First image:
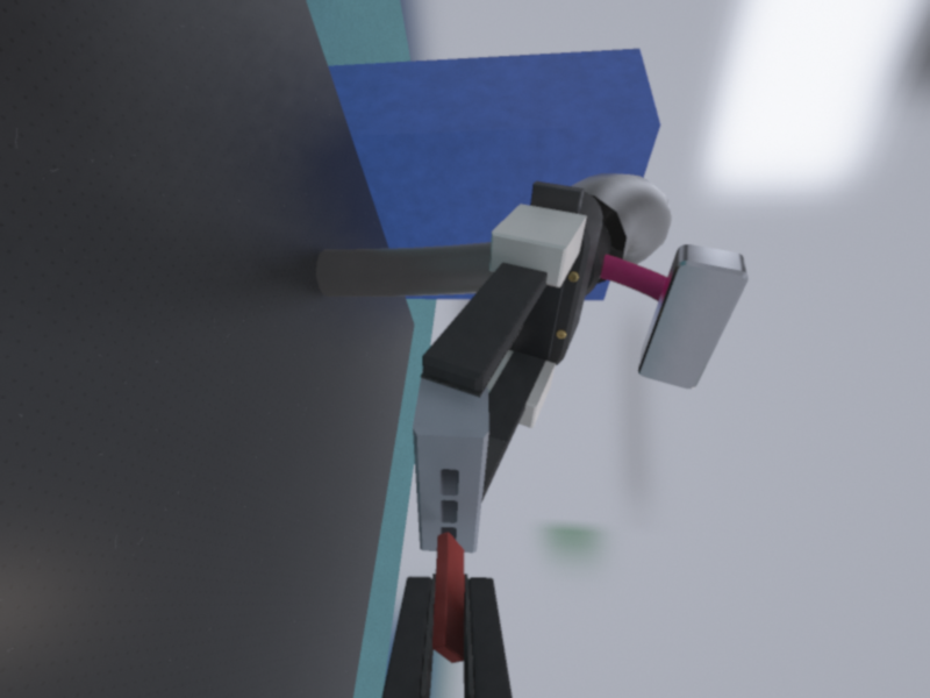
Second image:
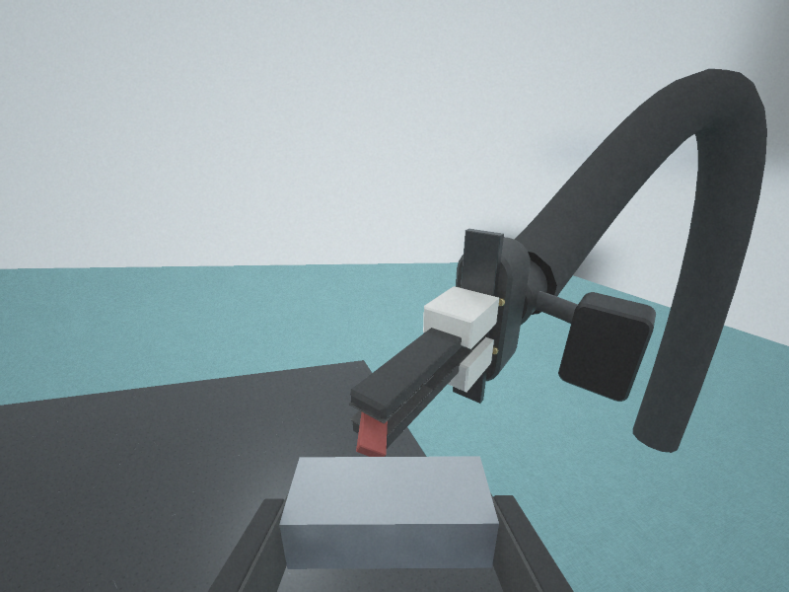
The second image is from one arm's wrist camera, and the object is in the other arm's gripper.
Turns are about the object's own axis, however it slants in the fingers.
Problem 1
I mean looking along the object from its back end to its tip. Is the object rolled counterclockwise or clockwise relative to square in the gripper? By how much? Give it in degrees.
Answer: counterclockwise, 27°
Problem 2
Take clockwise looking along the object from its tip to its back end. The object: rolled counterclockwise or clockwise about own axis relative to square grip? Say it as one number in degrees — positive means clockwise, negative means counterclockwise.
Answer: 27
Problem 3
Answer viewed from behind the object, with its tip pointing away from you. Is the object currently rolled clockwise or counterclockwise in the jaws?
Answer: counterclockwise
